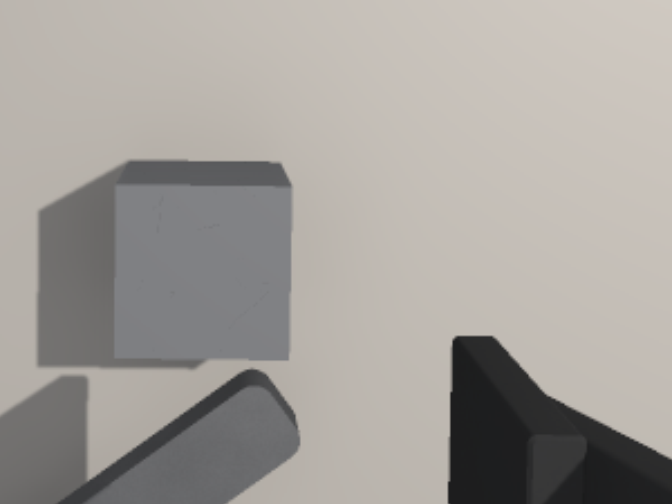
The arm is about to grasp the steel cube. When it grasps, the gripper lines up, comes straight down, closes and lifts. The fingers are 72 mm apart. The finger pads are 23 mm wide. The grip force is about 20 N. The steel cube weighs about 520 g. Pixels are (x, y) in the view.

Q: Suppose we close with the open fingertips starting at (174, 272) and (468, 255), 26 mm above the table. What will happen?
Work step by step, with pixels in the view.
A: Way in: a finger hits the steel cube at (164, 234).
Answer: A finger hits the steel cube on the way in.
